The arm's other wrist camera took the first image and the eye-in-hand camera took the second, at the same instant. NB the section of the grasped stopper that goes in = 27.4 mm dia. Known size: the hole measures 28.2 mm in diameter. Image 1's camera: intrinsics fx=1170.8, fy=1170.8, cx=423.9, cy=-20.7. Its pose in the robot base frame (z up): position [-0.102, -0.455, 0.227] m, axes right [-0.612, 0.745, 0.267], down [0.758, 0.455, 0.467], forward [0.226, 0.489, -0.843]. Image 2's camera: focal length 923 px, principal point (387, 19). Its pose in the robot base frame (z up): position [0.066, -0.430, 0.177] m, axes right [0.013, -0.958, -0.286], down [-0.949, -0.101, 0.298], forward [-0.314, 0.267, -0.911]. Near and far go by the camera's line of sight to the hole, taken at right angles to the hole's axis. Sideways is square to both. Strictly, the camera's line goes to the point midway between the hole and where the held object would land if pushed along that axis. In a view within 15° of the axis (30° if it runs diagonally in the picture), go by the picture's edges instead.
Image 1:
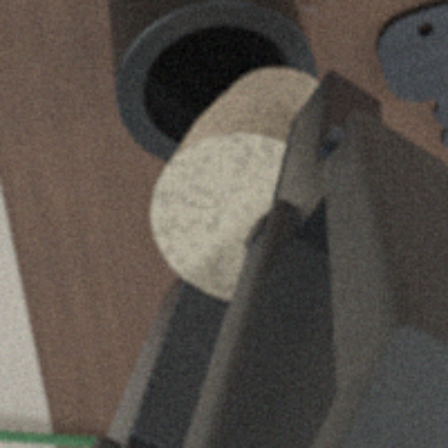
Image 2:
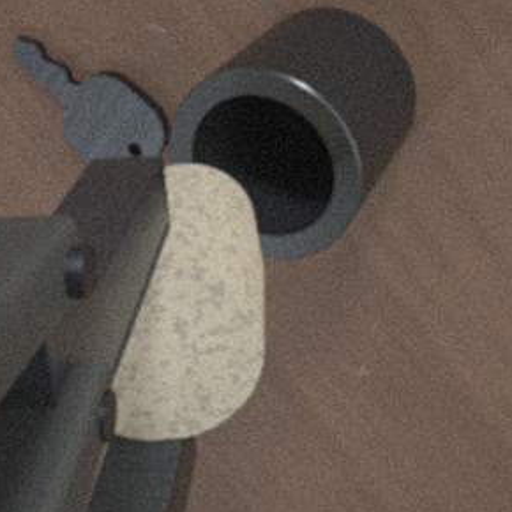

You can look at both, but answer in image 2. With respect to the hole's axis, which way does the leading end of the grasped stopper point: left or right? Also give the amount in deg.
15° left
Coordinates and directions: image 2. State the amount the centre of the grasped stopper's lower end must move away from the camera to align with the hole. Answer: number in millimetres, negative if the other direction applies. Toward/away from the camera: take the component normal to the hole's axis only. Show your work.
Image 2: leading end at (189, 222), hole at (261, 167)
Image 1: leading end at (280, 124), hole at (219, 89)
Let g be the gap along the axis, d the offset away from image 2's camera, and s the offset to the right in image 2
s ≈ -2.5 mm
In image 2 it looks 15.2 mm out along the axis: 0.59 g + 0.81 d + 0.01 s = 15.2
In image 1 it looks 9.4 mm across the axis (right is positive): 1.0 d - 0.09 s = 9.4
Solving: g = 13.2 mm, d = 9.2 mm
Answer: -9.2
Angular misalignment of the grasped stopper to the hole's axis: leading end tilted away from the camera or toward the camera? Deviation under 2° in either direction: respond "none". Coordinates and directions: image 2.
away
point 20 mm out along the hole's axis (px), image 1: (232, 152)
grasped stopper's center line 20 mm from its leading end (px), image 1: (262, 174)
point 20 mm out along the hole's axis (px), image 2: (210, 222)
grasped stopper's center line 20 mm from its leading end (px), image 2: (172, 288)
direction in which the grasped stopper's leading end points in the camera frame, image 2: [-0.08, -0.29, 0.96]
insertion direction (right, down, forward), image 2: [0.29, -0.30, 0.91]
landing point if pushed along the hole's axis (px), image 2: (223, 187)
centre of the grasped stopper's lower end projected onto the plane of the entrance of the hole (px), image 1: (269, 85)
